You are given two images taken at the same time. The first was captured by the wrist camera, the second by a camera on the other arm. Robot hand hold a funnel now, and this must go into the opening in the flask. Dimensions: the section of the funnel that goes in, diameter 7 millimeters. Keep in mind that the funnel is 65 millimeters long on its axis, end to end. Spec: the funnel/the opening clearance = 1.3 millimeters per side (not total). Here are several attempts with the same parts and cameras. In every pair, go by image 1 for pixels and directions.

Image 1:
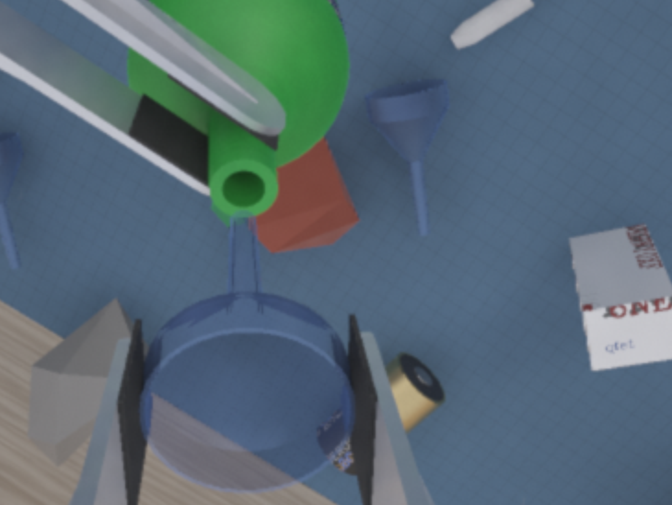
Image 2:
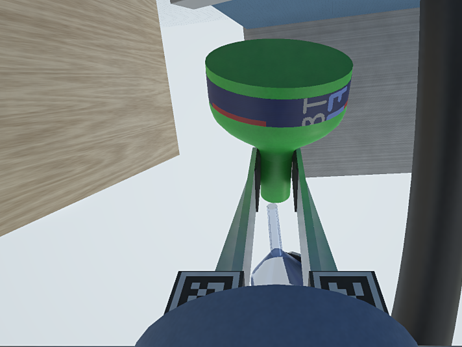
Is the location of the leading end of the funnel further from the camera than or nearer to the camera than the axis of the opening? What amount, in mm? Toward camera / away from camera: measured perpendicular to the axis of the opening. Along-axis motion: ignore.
1.6 mm further
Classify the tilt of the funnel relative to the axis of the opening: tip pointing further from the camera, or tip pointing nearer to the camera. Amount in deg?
7° further
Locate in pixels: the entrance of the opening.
[243, 189]

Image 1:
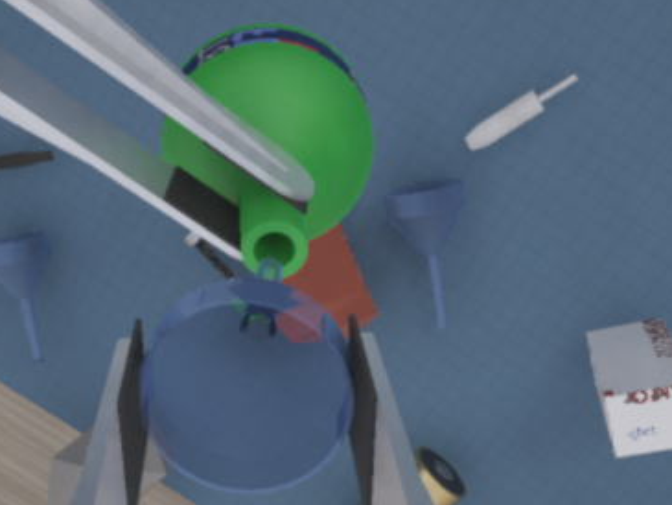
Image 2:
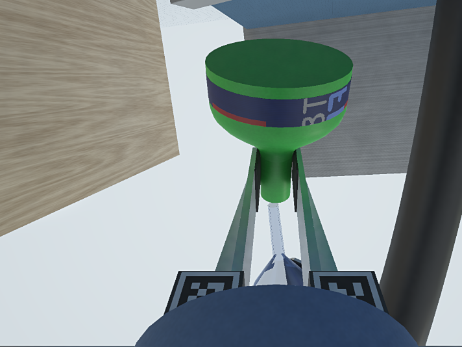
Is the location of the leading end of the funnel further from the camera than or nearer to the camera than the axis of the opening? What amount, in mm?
0.3 mm further
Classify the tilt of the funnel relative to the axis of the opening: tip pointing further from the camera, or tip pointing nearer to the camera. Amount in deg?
13° further
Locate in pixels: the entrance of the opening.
[274, 250]

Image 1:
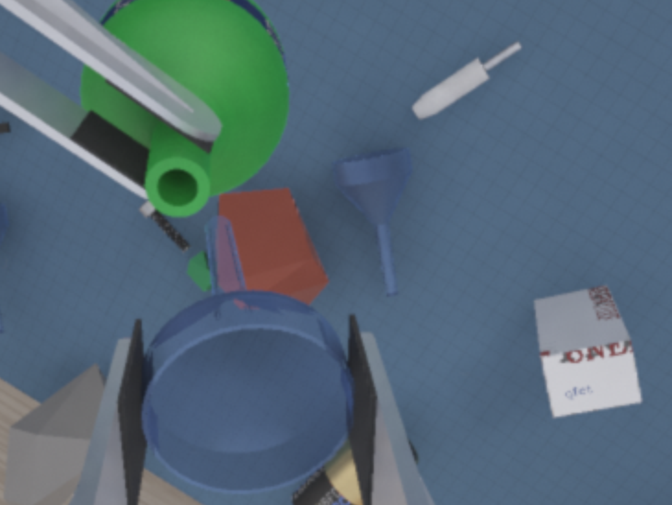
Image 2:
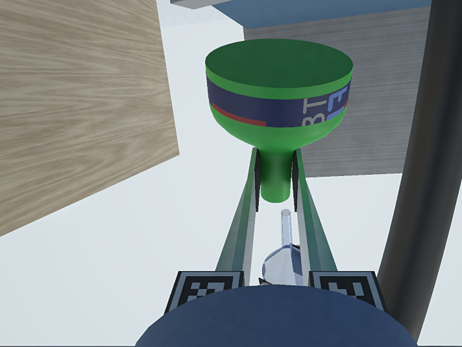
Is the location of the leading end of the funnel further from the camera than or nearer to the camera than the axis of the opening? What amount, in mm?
1.7 mm nearer
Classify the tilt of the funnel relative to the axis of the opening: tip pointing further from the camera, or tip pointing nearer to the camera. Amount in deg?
2° further
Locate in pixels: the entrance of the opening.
[177, 187]
